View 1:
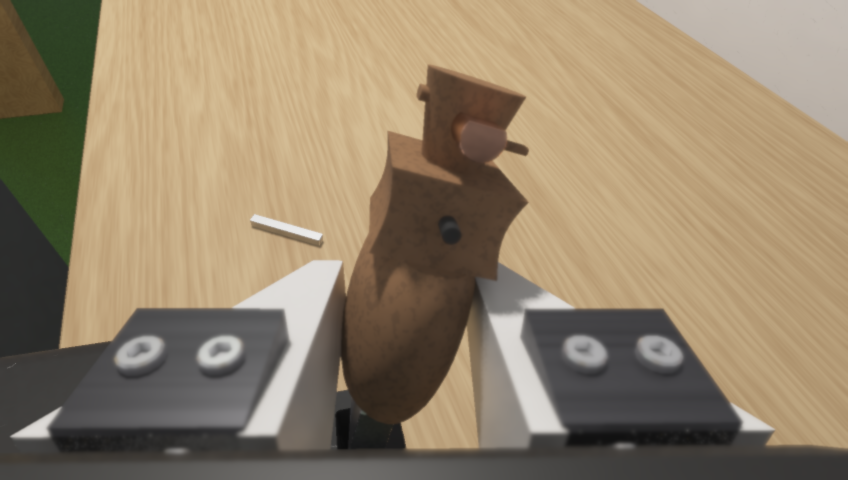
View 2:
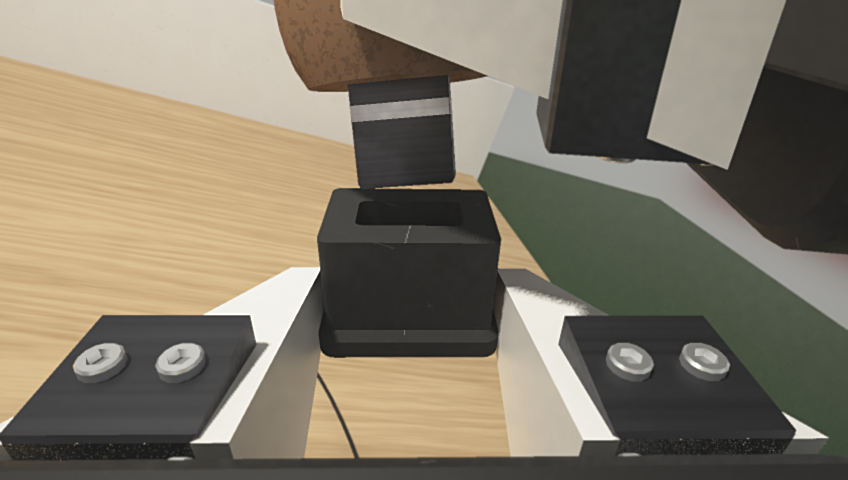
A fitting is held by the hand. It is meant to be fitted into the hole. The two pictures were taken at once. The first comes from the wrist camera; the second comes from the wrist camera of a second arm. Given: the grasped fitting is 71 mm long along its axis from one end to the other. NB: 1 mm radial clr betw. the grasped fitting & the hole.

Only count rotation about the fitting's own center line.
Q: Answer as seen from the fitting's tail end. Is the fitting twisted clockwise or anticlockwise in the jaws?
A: Anticlockwise
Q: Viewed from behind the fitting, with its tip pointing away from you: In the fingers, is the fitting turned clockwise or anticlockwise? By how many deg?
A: Anticlockwise, 4°
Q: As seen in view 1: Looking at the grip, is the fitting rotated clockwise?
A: No
